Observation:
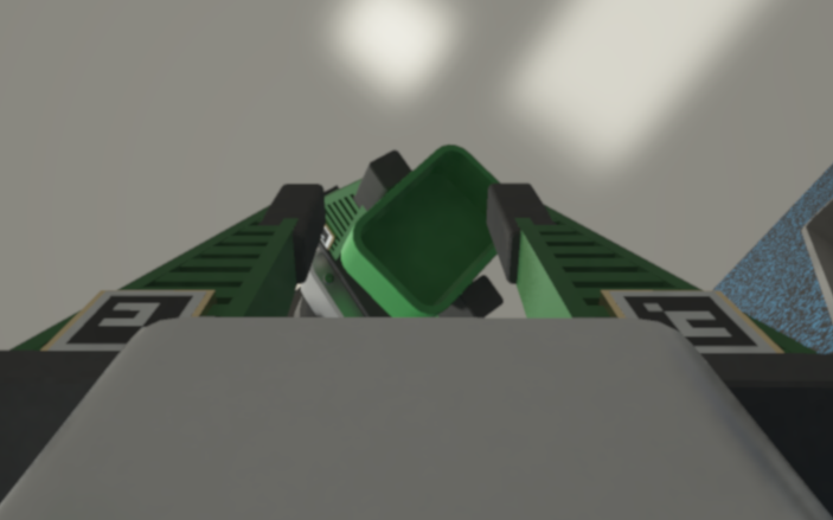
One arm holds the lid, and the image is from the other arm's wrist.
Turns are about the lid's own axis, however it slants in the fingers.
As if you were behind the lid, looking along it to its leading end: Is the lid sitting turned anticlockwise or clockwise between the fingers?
Clockwise

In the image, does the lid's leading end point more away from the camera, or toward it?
Toward

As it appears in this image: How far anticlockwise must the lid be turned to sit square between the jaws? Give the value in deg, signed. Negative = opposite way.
-11
